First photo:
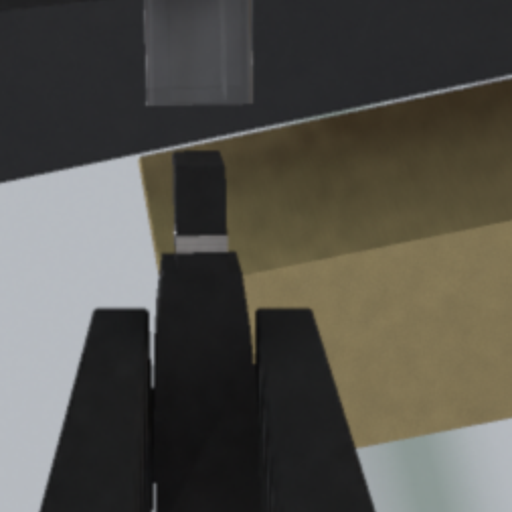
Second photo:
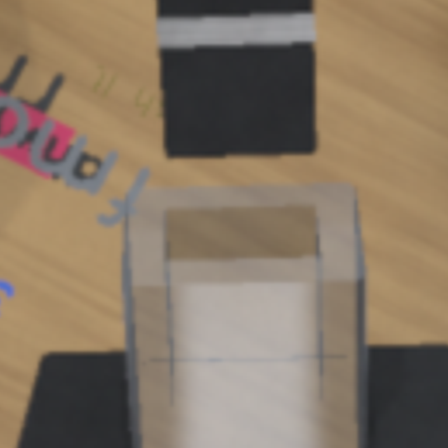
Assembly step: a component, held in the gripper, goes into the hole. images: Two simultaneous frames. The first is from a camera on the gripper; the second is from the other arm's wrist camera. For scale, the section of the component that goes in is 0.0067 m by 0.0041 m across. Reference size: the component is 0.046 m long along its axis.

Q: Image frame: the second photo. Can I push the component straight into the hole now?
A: Yes. It's lined up and straight, so guide it straight in.

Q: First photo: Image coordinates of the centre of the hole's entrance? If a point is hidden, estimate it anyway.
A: x=197, y=95

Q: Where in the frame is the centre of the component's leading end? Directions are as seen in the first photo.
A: x=198, y=157

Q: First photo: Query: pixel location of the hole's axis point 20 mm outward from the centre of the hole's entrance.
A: x=201, y=332

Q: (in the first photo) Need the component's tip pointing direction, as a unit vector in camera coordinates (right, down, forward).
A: [-0.03, -0.99, -0.11]

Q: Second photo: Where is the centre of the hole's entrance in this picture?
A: x=241, y=232

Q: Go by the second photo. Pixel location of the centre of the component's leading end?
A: x=239, y=135

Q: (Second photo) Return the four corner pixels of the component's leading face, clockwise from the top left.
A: x=165, y=115, x=312, y=110, x=317, y=156, x=164, y=160

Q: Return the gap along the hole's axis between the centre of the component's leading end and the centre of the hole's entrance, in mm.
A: 5

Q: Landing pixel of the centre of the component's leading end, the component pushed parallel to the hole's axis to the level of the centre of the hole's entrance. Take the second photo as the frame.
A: x=243, y=232

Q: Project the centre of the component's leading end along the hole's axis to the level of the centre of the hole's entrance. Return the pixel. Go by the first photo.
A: x=197, y=94
